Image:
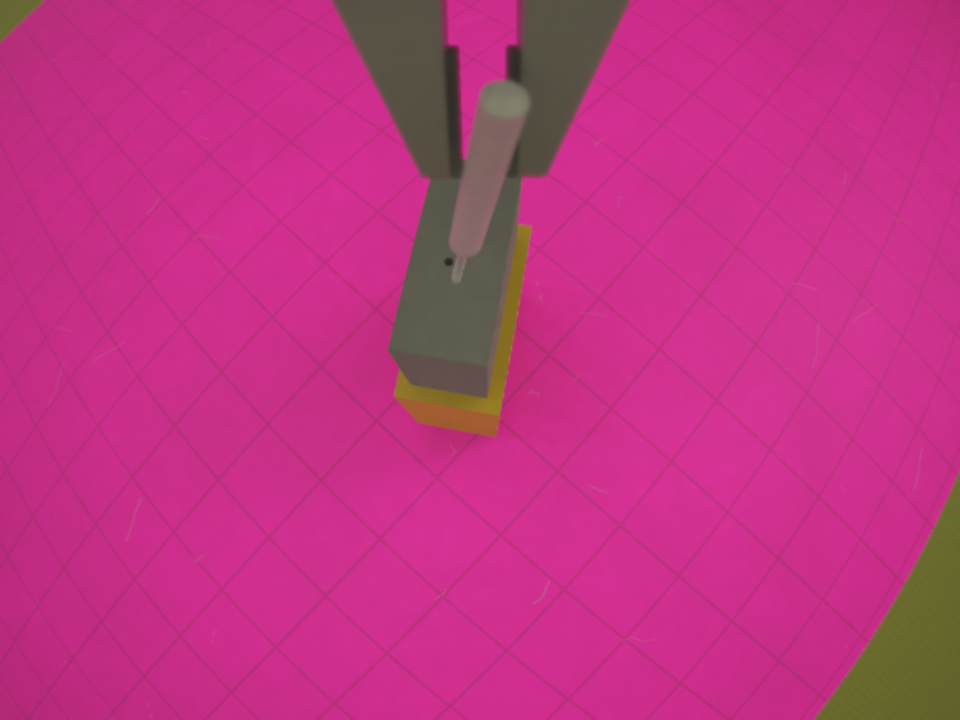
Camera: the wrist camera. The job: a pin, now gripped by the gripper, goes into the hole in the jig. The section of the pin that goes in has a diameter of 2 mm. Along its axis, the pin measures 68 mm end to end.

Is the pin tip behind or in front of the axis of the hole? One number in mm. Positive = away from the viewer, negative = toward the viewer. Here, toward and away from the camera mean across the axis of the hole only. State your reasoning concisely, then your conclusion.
Tip at x=454, y=283, hole at x=448, y=261
Gap along the axis ≈ 7.9 mm
Pushed straight in, it lands at x=456, y=295
Its miss has a component of 34.9 px toward the viewer
Scale that way ≈ 3.69 px/mm
Offset = 34.9 / 3.69 = 9.5 mm
Answer: -9.5
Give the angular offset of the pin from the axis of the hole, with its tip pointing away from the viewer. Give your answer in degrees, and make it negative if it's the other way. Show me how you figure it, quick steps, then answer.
Tip at x=454, y=283
50 mm back along its center line: x=485, y=167
If it were straight, that would be at x=436, y=158
The difference has a component of 13.9 px toward the viewer
At about 5.43 px/mm, that's 13.9 / 5.43 = 2.6 mm
Its upper end leans asin(2.6 / 50) = 3° that way, so its tip points away from the viewer
Answer: 3
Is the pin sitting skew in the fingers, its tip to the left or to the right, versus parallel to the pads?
left
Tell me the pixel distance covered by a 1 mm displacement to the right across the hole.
4.0
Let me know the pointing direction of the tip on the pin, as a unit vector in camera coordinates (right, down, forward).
[-0.13, 0.21, 0.97]
